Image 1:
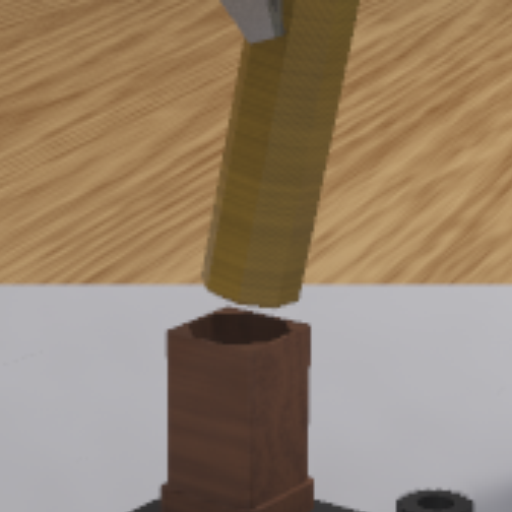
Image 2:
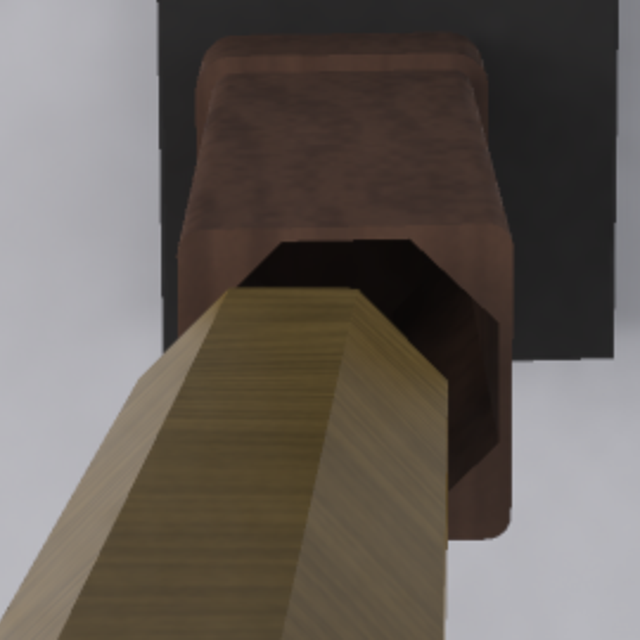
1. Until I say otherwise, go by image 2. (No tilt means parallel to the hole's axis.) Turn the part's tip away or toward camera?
toward

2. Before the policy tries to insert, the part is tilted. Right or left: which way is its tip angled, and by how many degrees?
Right, 4.4 degrees

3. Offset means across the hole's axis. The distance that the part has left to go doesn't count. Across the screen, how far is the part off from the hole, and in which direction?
4.7 mm to the left

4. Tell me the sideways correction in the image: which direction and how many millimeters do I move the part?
Right, 4.7 mm

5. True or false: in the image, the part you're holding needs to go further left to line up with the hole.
False
